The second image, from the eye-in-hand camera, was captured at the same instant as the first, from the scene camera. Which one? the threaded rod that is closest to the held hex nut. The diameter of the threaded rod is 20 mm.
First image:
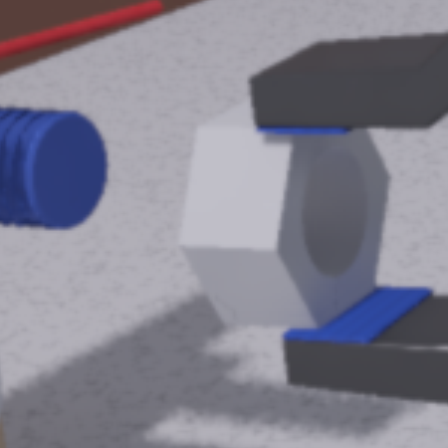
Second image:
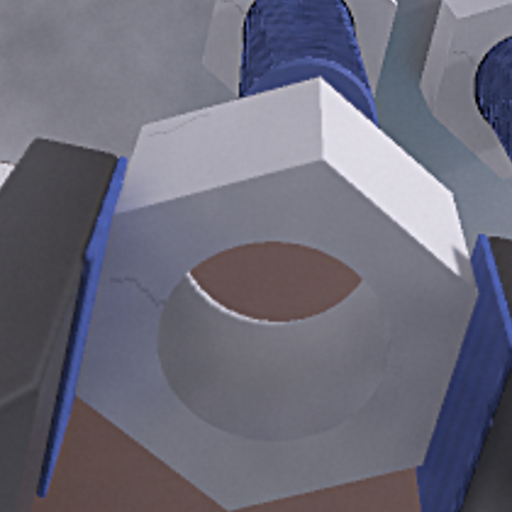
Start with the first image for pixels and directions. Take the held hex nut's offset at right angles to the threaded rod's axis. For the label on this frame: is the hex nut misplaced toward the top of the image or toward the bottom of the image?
Bottom
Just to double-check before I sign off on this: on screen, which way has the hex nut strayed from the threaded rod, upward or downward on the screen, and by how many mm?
Downward, 3.7 mm
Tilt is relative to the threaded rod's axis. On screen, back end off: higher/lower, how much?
Higher, 2.1°
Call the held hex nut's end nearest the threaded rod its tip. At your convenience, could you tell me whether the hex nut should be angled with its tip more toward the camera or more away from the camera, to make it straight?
Away
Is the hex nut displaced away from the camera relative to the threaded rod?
Yes
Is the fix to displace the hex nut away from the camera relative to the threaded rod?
No
